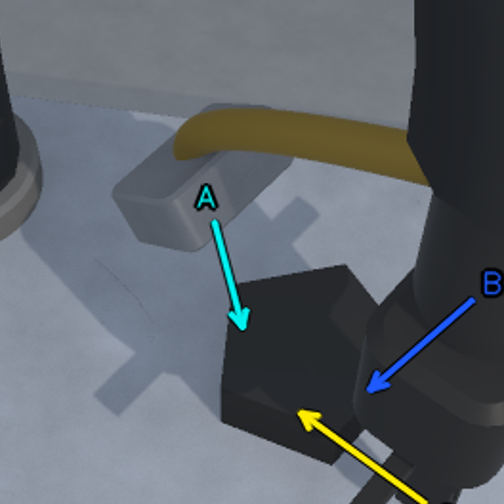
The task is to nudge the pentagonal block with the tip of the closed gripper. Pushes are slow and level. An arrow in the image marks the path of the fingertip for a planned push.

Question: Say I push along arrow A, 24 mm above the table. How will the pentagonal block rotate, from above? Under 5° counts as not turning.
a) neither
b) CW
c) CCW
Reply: c

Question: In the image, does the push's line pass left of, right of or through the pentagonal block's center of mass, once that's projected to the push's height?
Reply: Left of it

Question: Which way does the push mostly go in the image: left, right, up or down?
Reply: down

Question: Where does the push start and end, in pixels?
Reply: From (214, 222) to (242, 327)
